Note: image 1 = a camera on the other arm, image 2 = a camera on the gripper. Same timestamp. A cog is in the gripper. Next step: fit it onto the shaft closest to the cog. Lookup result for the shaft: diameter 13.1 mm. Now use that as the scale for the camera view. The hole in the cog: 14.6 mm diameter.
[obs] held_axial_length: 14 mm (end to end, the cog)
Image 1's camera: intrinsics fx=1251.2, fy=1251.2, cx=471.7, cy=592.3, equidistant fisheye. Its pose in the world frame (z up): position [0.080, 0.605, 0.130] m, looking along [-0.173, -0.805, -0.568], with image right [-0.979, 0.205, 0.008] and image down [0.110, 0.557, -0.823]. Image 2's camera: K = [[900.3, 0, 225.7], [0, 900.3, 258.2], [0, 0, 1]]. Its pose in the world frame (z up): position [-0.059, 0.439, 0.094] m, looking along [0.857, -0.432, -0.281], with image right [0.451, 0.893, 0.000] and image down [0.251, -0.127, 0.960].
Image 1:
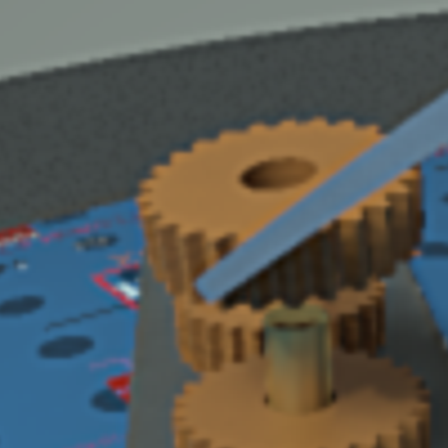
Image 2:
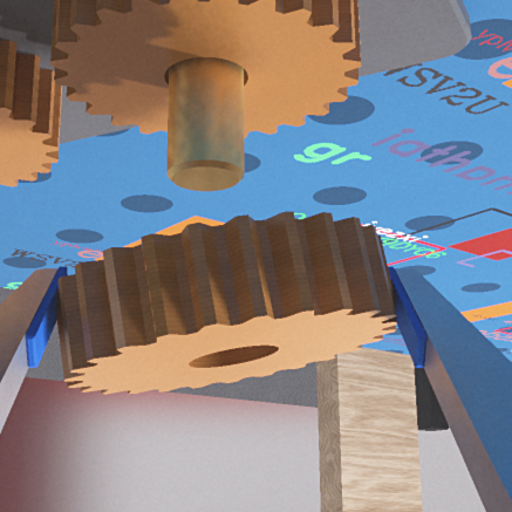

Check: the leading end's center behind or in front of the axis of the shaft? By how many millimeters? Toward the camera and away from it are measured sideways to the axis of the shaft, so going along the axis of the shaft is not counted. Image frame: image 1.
in front, 2.0 mm

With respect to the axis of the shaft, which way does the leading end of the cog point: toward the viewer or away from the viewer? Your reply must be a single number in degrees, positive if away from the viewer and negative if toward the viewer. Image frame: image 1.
9

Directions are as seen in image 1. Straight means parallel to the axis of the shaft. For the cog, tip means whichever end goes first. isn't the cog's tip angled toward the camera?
no

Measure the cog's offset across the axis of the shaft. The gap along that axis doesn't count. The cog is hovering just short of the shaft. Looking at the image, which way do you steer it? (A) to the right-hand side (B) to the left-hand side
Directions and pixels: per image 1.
A

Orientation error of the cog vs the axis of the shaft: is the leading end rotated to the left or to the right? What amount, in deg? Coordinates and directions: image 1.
right, 4°

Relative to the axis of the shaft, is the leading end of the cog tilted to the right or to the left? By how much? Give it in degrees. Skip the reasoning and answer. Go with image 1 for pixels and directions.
right, 4°
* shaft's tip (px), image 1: (295, 313)
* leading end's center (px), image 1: (286, 240)
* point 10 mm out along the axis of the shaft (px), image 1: (292, 266)
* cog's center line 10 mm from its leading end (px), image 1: (280, 193)
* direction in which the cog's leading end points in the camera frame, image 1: [0.04, 0.72, 0.70]
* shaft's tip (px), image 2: (205, 179)
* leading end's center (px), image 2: (218, 272)
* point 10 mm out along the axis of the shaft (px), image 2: (205, 236)
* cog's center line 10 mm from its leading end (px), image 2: (229, 331)
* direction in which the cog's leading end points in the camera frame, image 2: [-0.17, -0.94, 0.28]
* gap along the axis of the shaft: 16.1 mm
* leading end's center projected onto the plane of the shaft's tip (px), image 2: (218, 179)
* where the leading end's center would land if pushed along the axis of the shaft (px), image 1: (291, 317)

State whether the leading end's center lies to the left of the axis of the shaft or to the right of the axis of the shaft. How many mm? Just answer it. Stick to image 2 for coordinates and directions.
right, 2.2 mm

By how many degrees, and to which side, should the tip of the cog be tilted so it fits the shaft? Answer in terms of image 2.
10° to the right

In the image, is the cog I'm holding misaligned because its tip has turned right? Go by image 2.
No
